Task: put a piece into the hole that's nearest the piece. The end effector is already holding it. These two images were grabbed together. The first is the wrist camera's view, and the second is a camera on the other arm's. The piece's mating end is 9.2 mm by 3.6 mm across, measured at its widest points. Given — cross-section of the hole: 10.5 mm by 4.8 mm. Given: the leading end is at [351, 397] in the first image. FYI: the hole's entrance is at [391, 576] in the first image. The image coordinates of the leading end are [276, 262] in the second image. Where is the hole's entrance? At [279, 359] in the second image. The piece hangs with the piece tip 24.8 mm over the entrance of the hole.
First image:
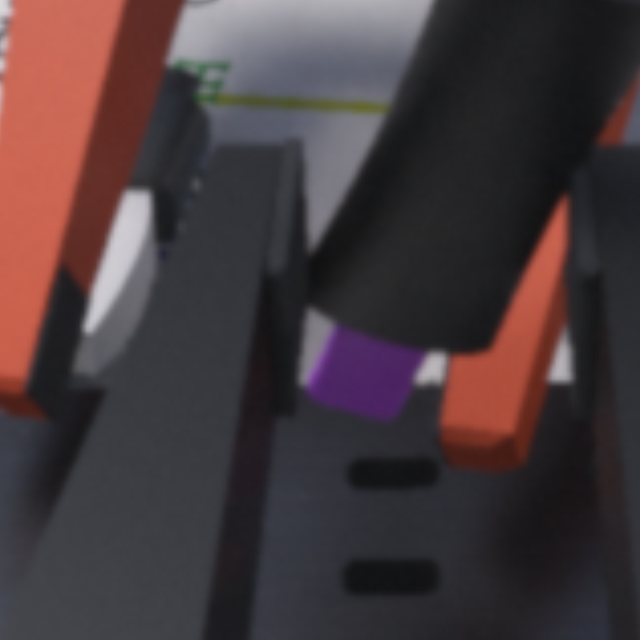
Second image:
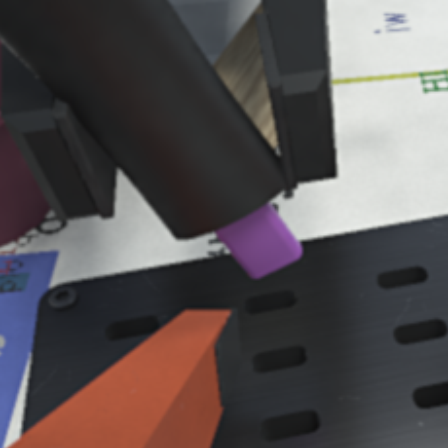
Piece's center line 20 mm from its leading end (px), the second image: [200, 165]
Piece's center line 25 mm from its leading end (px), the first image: [443, 219]
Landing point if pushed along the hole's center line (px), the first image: [359, 576]
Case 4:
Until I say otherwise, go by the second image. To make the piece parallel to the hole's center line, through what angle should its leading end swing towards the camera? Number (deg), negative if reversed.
-6.2
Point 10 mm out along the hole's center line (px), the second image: [270, 325]
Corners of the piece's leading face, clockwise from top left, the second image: [251, 266], [300, 243], [302, 257], [253, 280]
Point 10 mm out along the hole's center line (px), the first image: [389, 507]
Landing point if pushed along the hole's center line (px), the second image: [297, 356]
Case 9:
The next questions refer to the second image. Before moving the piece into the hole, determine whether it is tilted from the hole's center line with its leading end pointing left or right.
Right
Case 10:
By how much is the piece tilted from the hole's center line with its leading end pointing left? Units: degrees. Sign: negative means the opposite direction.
-20.9
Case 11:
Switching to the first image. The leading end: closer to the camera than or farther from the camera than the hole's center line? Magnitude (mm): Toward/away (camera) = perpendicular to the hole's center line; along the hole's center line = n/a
0.3 mm farther
